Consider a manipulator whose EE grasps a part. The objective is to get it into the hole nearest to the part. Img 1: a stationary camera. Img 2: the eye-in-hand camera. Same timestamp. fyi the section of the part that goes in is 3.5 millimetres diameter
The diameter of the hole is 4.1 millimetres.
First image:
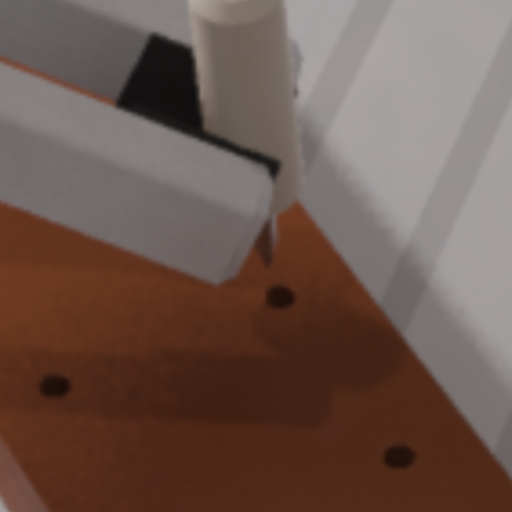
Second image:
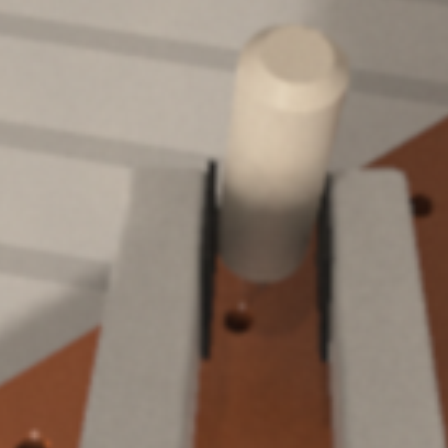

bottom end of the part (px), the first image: [267, 266]
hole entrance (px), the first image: [280, 295]
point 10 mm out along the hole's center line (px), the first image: [277, 239]
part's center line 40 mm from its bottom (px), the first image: [242, 51]
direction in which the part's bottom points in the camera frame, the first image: [0.07, 0.78, 0.62]
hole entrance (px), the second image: [238, 319]
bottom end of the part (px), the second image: [249, 303]
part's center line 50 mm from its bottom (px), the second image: [293, 72]
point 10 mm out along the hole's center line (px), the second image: [237, 281]
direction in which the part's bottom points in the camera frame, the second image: [-0.12, 0.64, 0.76]
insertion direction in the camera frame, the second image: [-0.02, 0.66, 0.75]
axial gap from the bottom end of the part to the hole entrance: 6.5 mm
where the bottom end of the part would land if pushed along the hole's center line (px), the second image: [249, 327]
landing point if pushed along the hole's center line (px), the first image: [269, 303]
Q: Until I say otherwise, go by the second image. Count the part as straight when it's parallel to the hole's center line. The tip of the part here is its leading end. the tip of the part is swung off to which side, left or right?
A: left
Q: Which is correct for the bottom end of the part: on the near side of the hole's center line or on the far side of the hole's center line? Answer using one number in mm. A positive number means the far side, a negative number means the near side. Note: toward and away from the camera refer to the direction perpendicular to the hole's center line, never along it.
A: -1.2
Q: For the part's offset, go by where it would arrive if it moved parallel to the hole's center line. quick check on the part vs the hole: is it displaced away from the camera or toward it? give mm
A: toward the camera, 1.2 mm
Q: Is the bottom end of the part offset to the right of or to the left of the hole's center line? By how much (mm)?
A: right, 1.5 mm
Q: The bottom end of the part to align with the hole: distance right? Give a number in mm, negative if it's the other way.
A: -1.5
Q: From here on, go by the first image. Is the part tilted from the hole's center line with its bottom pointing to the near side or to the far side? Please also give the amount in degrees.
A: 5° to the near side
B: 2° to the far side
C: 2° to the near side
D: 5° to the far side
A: D
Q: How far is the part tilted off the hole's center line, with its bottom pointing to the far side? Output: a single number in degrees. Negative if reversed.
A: 5
